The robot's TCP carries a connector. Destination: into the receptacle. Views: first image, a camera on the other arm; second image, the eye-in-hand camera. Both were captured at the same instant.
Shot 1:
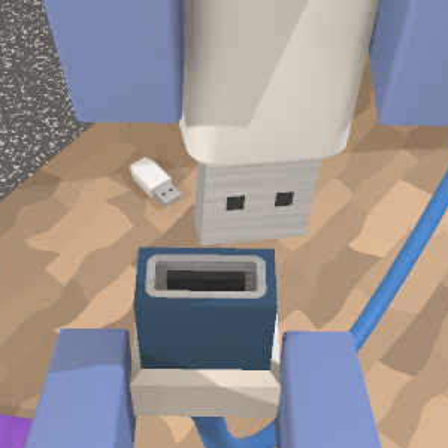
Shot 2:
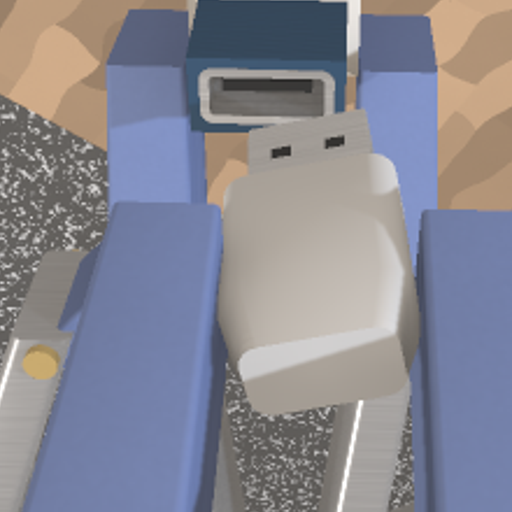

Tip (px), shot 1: (249, 228)
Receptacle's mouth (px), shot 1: (206, 276)
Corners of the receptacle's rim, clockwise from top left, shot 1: (156, 260), (256, 261), (257, 291), (153, 290)
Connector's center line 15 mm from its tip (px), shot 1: (264, 110)
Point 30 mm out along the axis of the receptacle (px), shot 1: (205, 49)
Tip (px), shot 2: (310, 136)
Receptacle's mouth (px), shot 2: (266, 97)
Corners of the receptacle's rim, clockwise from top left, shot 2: (208, 76), (324, 79), (324, 117), (210, 115)
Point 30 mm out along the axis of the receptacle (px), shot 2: (247, 284)
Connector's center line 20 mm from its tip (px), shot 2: (316, 252)
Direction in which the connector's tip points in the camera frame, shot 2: [-0.04, -0.59, 0.81]
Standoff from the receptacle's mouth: 8 mm
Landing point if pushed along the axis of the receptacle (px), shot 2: (312, 95)
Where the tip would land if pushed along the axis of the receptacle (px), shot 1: (246, 274)

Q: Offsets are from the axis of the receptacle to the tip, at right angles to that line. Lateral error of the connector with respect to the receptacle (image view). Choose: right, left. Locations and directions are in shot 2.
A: Right

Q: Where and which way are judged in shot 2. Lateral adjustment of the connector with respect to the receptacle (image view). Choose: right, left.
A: Left

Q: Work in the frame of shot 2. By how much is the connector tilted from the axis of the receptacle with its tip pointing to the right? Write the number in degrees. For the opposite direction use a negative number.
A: -3

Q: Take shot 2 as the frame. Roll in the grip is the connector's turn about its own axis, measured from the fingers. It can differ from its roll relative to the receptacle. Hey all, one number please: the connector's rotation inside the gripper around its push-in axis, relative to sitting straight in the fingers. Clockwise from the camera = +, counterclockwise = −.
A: -12°

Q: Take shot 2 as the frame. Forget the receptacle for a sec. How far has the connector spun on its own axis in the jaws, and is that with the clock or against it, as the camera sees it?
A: 12 degrees against the clock

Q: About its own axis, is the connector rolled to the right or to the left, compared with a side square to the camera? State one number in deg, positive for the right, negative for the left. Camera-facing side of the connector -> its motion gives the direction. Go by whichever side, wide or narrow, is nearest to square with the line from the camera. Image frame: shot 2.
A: -9

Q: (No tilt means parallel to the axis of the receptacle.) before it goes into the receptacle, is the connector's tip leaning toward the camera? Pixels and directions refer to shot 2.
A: no

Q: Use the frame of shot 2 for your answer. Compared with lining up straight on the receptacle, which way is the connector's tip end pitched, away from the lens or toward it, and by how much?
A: Away from the lens, 4°

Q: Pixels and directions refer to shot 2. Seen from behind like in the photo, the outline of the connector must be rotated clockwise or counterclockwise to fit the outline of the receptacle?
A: clockwise

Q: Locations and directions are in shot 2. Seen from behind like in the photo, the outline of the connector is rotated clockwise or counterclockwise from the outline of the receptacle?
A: counterclockwise

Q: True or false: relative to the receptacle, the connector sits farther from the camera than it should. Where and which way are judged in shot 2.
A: False

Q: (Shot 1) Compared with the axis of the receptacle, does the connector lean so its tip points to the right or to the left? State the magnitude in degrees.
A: 3 deg left

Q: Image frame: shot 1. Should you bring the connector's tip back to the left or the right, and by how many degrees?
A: The right, 3°
